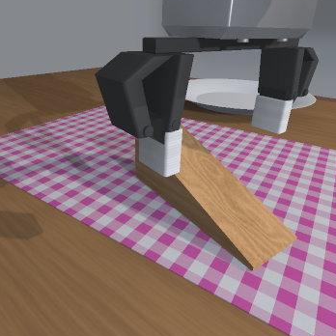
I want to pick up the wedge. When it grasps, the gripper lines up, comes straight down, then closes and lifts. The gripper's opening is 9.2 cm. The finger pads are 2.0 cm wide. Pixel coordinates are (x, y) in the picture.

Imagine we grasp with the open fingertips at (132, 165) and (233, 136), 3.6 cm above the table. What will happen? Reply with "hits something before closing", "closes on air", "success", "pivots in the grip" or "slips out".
closes on air
